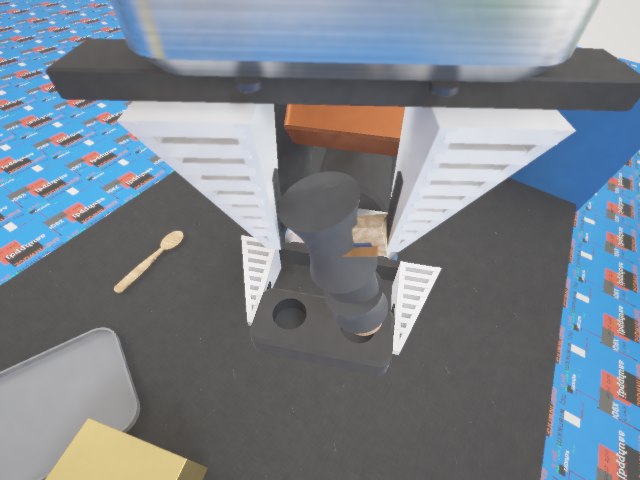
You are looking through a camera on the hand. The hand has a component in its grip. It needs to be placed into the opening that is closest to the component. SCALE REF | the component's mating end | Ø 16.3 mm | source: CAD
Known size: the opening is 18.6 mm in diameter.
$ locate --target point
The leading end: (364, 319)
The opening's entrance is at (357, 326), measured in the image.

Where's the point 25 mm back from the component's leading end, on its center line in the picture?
(353, 290)

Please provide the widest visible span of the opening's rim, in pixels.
36

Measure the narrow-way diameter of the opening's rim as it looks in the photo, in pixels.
32

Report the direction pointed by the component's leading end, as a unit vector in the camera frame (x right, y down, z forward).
[0.28, 0.63, 0.72]

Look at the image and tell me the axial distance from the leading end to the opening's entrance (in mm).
27.4

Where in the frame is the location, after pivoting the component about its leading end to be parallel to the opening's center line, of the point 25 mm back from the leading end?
(372, 290)

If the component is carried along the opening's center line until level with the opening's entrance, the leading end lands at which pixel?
(358, 343)

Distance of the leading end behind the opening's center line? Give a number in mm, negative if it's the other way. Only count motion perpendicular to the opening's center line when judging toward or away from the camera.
-8.8

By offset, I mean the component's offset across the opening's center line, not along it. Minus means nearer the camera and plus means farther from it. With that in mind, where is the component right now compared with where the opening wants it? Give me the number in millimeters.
-8.8 mm

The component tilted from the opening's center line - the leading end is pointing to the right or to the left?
Right
